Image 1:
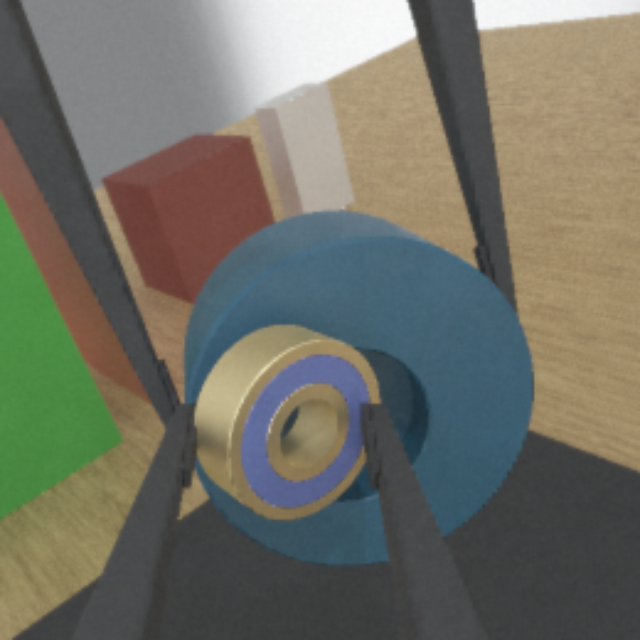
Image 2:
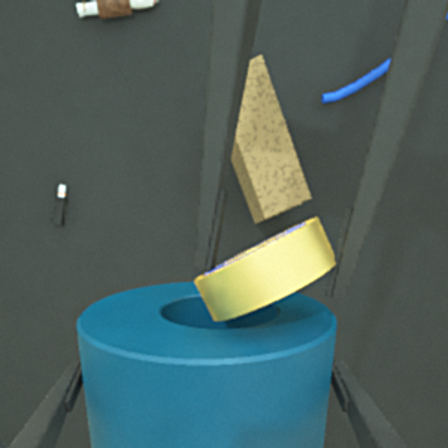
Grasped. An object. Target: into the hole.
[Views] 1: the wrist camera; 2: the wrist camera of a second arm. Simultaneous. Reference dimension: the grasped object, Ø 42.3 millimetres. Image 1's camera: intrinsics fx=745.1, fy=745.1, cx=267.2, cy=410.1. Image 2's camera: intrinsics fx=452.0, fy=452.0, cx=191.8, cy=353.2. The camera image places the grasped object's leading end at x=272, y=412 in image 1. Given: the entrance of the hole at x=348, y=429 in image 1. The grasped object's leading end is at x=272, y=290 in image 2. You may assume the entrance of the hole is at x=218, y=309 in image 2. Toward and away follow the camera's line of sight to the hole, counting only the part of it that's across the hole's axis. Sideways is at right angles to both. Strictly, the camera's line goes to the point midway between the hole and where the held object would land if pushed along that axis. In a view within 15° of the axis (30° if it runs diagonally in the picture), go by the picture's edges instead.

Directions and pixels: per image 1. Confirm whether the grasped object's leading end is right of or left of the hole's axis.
Left
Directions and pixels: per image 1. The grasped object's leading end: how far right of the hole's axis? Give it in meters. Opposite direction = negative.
-0.0154
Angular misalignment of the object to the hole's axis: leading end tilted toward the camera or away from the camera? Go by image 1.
Toward
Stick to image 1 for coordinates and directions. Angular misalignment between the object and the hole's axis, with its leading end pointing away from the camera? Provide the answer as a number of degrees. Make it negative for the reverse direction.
-12
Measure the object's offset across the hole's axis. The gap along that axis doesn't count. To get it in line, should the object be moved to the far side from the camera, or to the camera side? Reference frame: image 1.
To the far side from the camera, 17.4 mm.
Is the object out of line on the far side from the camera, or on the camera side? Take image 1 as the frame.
On the camera side, 17.4 mm.
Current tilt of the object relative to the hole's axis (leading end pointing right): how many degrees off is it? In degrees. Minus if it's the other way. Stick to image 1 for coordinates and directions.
-26
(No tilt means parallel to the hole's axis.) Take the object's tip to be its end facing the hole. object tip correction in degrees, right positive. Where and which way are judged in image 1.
26
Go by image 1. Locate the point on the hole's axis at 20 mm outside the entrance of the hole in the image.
x=366, y=463
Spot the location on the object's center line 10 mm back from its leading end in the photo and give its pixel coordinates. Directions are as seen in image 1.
x=297, y=426
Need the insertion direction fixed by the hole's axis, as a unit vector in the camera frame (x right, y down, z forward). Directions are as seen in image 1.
[-0.11, -0.37, 0.92]
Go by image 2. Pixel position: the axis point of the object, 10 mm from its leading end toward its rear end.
x=259, y=262
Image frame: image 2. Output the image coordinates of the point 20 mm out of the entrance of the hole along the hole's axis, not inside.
x=219, y=253
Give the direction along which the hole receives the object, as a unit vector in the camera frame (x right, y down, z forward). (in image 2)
[0.02, 0.92, 0.38]
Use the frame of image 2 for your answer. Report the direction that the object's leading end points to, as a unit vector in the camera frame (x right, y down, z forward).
[0.46, 0.87, 0.18]
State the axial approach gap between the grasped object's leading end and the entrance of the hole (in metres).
0.0110 m
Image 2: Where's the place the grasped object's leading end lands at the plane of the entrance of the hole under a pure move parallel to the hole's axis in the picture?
x=271, y=323
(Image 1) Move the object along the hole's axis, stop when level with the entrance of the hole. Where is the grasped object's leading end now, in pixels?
x=266, y=396
